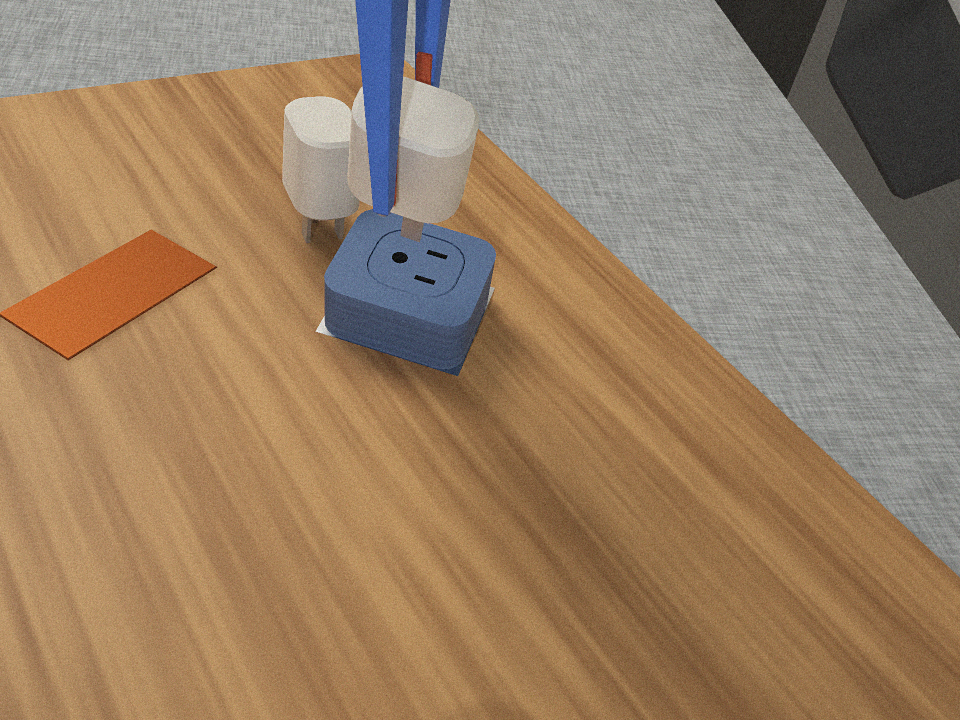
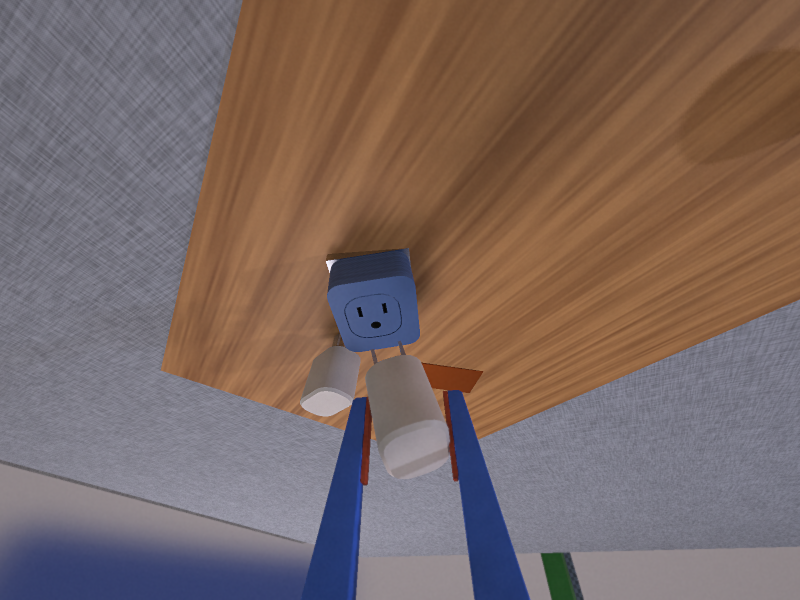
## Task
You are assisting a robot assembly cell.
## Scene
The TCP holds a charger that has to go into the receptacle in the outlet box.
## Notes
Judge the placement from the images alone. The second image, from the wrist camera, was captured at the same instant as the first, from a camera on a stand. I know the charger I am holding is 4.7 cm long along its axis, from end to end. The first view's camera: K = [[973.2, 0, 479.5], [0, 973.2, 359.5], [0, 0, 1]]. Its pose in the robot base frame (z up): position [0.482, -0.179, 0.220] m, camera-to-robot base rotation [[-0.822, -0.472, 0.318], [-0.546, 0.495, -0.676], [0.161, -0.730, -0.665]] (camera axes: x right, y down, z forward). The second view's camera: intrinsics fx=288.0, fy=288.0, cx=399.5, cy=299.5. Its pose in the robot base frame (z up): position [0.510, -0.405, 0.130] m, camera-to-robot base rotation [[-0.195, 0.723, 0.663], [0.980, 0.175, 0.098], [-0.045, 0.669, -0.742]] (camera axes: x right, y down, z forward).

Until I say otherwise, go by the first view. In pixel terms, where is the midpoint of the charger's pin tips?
(401, 217)
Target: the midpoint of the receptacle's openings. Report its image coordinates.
(416, 262)
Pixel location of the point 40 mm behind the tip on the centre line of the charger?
(414, 129)
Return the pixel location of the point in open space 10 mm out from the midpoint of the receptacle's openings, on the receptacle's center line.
(418, 240)
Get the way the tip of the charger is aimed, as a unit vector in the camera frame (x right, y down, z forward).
[-0.16, 0.49, 0.86]
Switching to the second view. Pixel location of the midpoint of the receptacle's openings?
(374, 317)
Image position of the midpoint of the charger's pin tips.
(389, 356)
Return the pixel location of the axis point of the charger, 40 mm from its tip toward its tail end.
(412, 435)
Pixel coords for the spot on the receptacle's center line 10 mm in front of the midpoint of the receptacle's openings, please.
(374, 331)
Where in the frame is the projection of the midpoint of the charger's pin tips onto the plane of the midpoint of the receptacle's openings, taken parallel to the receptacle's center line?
(385, 322)
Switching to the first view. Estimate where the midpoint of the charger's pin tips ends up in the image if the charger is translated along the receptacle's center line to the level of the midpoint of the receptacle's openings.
(397, 269)
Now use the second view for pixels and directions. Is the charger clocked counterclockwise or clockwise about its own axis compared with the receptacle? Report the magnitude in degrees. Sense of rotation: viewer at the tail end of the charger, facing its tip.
Counterclockwise, 2°
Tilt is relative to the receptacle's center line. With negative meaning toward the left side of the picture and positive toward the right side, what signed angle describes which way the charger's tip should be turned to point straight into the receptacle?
+8°
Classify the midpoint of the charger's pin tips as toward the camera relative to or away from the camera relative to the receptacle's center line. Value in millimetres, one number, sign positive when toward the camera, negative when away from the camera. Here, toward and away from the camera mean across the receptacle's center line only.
-4
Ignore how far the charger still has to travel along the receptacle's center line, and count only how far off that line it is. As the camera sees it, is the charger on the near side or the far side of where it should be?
the far side
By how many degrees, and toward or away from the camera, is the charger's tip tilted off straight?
6 degrees, away from the camera.
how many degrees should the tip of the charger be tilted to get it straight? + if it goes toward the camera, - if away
+6°
